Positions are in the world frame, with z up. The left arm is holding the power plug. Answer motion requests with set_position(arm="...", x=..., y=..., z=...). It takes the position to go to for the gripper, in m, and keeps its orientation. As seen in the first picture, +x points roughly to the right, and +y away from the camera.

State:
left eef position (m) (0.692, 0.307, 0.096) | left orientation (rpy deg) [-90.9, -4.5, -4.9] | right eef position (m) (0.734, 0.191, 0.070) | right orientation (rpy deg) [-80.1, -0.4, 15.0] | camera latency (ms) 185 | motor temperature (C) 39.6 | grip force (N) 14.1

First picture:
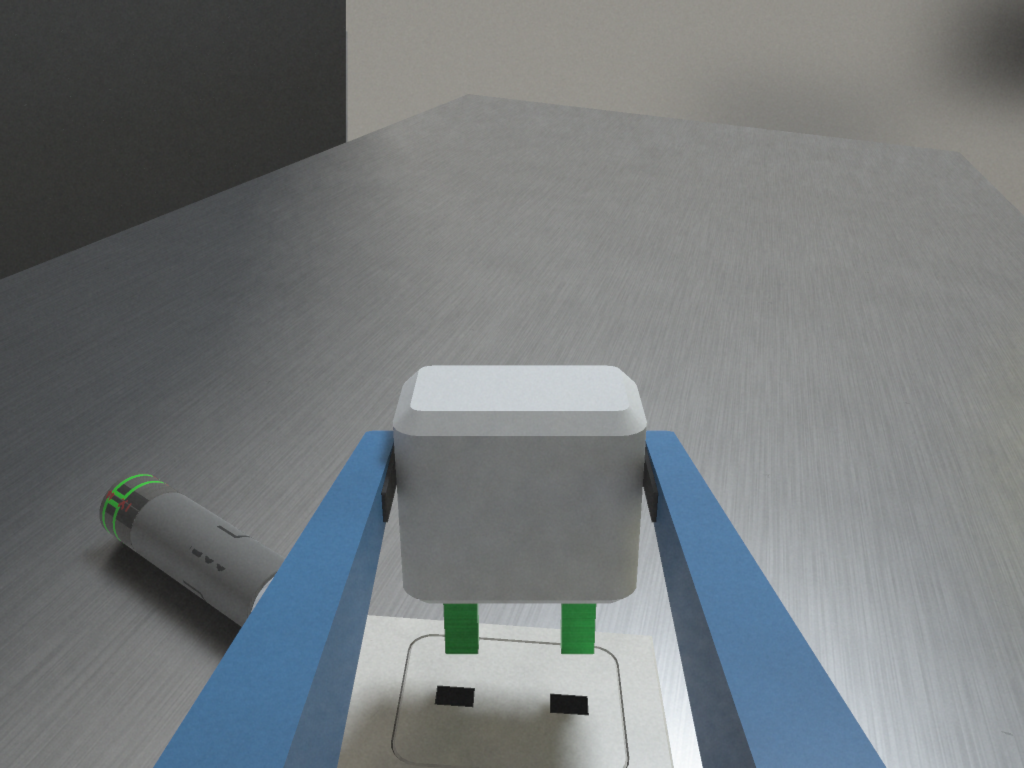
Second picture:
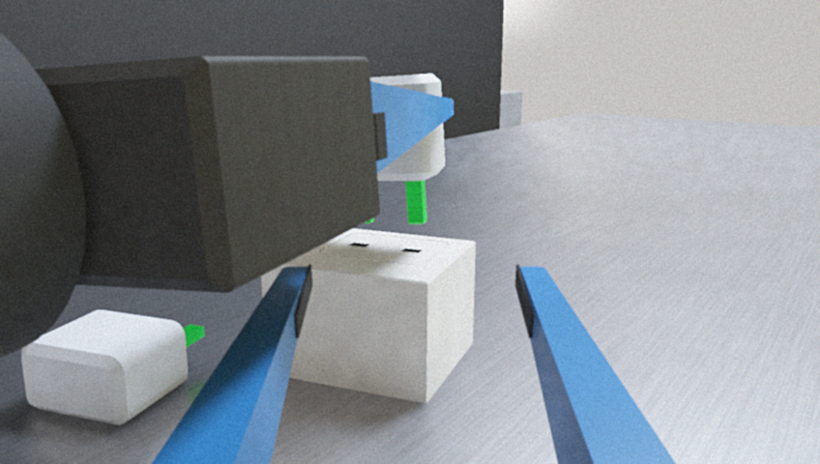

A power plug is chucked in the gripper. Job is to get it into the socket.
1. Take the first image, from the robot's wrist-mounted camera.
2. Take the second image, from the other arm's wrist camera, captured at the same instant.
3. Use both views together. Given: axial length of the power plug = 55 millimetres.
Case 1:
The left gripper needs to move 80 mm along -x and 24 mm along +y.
set_position(arm="left", x=0.612, y=0.331, z=0.096)
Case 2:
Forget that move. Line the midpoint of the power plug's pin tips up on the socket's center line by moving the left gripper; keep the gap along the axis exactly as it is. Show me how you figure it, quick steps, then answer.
Now at (0.692, 0.307, 0.096)
Move by (-0.001, -0.004, 0.000)
x: 0.692 - 0.001 = 0.691
y: 0.307 - 0.004 = 0.303
z: 0.096 + 0.000 = 0.096
Final answer: set_position(arm="left", x=0.691, y=0.303, z=0.096)
